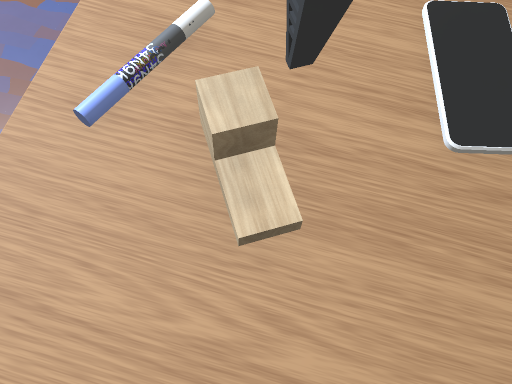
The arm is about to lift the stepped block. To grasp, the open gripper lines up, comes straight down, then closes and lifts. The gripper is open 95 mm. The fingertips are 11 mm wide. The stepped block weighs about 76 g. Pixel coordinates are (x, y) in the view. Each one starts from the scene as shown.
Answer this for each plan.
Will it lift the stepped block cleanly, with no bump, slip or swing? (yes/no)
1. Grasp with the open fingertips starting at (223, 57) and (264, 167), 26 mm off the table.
yes
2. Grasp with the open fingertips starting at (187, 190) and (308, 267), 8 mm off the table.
no
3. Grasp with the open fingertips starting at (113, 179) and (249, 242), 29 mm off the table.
no
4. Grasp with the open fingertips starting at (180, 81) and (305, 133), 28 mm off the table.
no
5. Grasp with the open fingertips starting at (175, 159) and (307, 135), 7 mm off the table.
yes
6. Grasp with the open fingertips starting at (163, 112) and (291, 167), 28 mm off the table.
no
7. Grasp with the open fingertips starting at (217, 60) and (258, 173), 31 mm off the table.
yes
